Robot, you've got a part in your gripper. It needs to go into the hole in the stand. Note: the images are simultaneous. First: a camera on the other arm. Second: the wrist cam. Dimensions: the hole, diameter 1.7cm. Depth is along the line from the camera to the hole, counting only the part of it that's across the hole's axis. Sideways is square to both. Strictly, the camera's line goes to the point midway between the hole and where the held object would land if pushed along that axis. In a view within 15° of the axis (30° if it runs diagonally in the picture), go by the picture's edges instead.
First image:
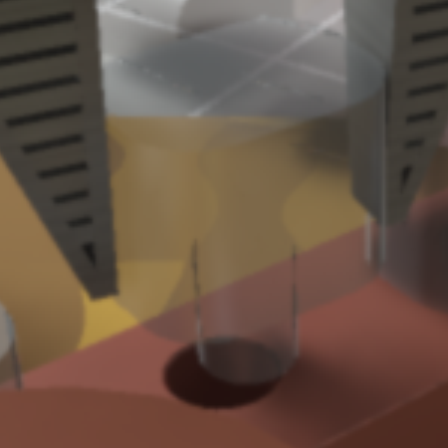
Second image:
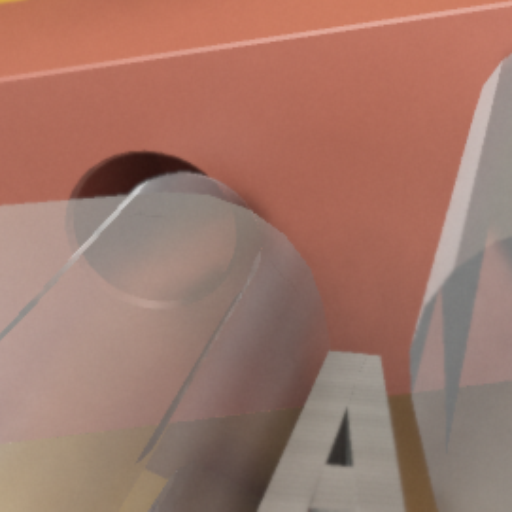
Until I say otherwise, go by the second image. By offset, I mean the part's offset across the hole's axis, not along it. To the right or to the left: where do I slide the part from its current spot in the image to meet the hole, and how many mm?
To the left, 3.5 mm

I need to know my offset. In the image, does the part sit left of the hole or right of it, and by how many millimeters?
Right of it, 3.5 mm

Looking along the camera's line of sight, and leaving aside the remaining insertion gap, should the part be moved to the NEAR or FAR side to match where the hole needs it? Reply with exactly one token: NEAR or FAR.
FAR

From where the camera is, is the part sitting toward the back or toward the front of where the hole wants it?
front
